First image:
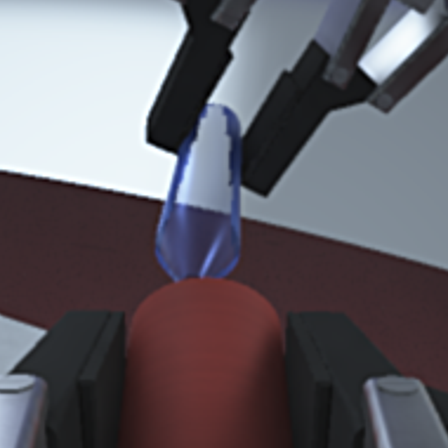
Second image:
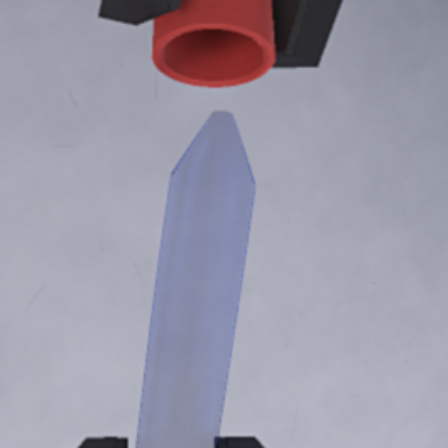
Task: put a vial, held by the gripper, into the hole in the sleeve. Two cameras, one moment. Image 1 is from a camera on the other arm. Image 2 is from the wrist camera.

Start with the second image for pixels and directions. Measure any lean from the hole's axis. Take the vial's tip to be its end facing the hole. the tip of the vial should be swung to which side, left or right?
left

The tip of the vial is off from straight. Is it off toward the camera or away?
toward

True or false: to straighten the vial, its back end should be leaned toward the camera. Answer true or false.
true

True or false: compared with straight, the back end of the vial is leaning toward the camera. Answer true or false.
false

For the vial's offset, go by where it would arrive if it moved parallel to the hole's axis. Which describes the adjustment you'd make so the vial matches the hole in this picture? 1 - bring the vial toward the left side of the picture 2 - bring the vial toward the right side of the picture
1

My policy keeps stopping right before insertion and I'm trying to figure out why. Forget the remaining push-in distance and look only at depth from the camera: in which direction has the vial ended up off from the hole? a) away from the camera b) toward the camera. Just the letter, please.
a
